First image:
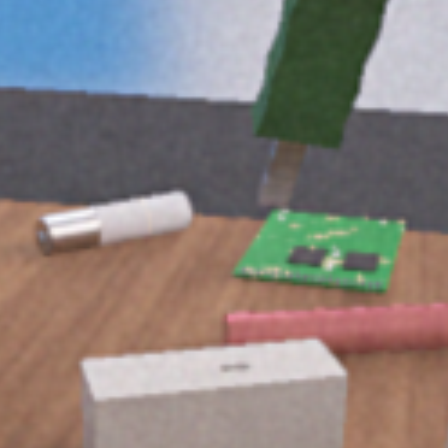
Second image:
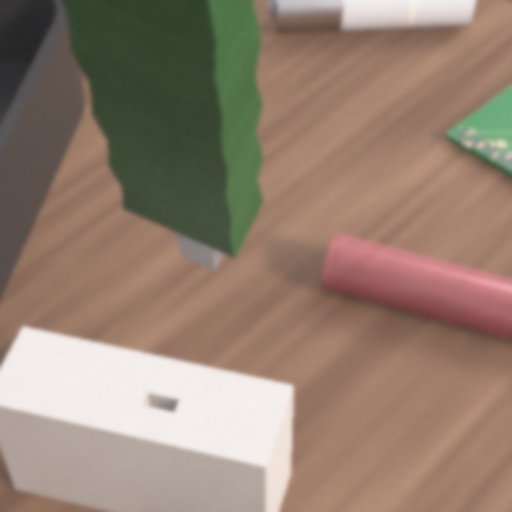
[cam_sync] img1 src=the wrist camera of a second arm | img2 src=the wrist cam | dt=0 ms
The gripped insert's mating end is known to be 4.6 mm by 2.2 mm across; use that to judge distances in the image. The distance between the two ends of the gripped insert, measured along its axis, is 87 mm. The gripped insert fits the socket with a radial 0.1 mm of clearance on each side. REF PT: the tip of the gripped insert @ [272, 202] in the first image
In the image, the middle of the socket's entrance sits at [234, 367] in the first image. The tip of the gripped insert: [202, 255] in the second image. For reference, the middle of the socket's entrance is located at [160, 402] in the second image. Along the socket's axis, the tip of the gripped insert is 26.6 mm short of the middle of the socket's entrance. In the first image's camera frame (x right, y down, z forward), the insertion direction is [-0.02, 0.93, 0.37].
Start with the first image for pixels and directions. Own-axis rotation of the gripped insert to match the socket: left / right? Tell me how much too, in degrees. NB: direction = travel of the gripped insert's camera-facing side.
Right, 10°

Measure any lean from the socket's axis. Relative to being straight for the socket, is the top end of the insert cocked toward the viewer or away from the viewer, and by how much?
Toward the viewer, 20°

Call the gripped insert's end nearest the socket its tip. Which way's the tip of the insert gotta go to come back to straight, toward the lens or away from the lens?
Toward

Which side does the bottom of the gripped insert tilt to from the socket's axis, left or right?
Left

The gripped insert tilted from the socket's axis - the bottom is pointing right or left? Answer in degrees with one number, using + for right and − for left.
-12

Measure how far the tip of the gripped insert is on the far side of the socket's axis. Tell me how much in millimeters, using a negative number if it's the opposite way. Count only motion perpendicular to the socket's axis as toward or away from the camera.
5.3

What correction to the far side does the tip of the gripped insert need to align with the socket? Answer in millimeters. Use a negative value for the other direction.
-5.3
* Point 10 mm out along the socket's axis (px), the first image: [236, 310]
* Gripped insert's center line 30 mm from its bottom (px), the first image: [325, 35]
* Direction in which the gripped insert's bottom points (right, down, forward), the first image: [-0.22, 0.73, 0.65]
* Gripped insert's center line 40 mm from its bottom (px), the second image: [170, 65]
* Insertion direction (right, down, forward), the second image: [-0.01, 0.57, 0.82]
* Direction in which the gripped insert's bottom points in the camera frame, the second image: [-0.01, 0.20, 0.98]
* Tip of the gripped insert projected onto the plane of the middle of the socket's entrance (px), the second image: [211, 392]
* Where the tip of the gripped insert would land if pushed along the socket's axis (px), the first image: [265, 354]
